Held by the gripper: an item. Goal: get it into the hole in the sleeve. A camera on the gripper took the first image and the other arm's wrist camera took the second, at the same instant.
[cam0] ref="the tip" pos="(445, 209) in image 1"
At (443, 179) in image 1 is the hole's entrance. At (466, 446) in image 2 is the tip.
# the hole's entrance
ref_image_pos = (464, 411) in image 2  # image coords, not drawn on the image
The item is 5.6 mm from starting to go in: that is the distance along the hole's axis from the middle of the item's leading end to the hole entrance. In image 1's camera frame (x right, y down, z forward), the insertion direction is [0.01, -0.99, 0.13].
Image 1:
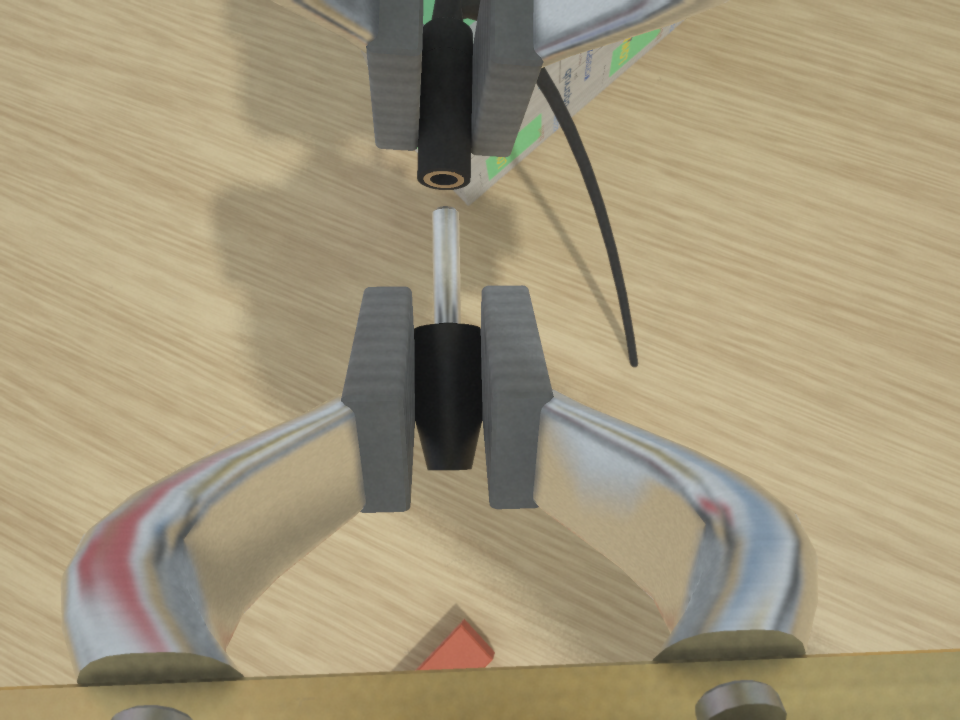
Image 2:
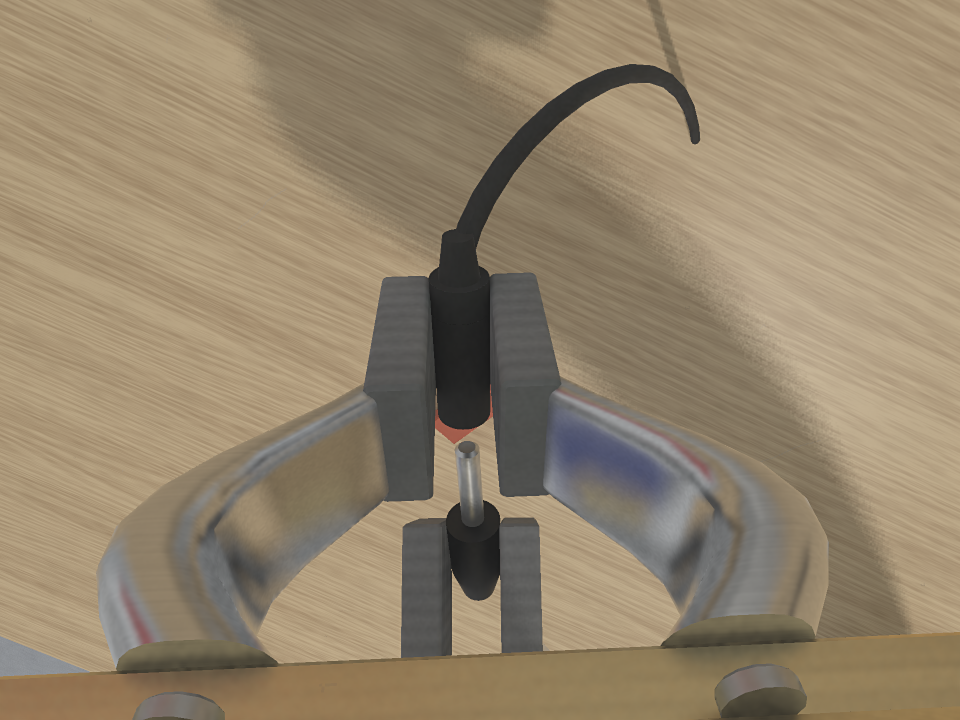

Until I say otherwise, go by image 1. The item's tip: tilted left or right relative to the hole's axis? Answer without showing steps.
left
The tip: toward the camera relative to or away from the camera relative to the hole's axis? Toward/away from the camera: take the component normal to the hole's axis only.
toward
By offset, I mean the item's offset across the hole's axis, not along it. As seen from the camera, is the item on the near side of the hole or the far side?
near
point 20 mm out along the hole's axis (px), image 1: (441, 308)
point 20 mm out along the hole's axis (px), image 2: (467, 497)
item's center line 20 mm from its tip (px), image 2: (473, 527)
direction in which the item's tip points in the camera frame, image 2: [-0.05, -0.80, -0.60]
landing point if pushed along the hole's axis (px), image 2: (465, 421)
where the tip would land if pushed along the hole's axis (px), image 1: (446, 173)
